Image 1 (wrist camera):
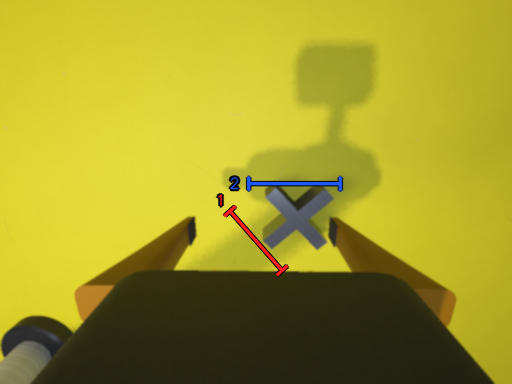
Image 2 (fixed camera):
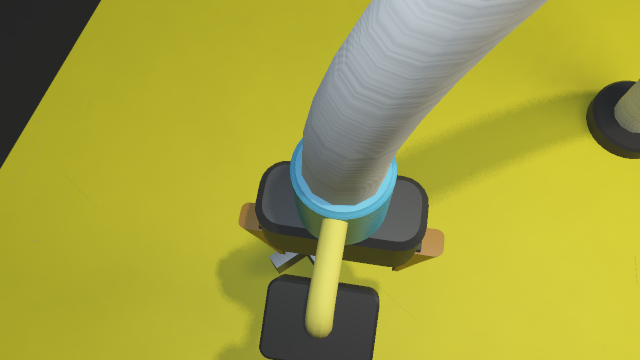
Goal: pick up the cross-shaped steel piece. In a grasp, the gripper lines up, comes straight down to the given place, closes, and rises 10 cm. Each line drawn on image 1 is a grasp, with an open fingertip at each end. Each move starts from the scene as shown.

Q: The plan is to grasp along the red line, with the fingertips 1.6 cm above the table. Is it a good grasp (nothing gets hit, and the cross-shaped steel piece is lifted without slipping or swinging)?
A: No

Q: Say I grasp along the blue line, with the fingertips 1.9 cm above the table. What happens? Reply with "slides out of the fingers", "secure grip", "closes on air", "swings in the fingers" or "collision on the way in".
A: slides out of the fingers
